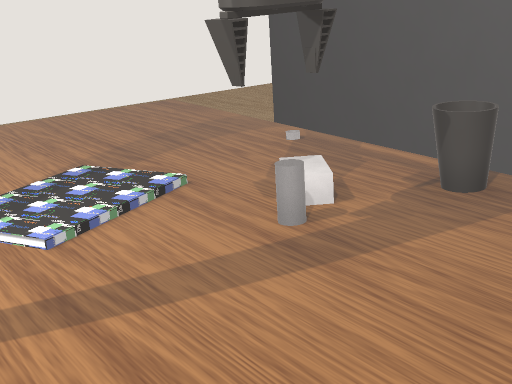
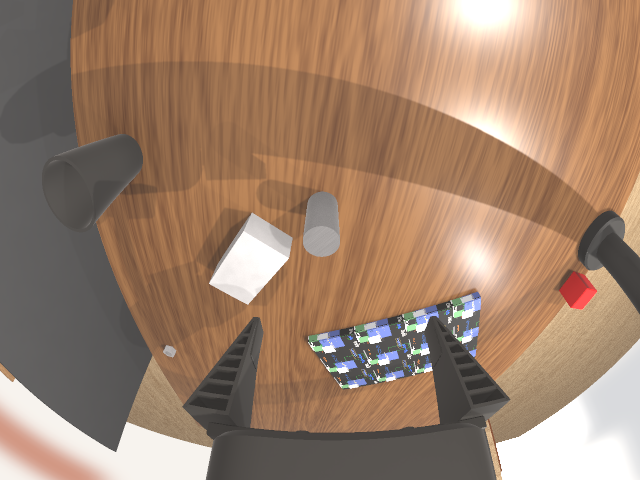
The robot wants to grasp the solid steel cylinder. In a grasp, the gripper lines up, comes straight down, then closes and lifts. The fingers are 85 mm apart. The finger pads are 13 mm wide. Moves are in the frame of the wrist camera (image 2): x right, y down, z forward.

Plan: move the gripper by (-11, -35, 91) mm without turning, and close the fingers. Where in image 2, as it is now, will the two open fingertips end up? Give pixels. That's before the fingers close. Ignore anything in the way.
(270, 250) and (374, 250)

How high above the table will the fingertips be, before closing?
42 mm

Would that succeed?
No.

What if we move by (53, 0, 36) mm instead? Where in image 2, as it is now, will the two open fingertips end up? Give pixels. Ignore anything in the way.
(356, 308) and (476, 303)

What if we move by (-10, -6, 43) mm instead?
(260, 295) and (390, 296)

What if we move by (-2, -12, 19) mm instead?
(263, 295) and (412, 295)

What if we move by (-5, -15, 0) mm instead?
(251, 295) and (419, 296)

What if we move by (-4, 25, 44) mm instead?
(269, 341) and (395, 341)

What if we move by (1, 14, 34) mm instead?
(275, 330) and (408, 329)

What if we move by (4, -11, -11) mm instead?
(265, 310) and (445, 308)

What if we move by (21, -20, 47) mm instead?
(307, 275) and (432, 274)
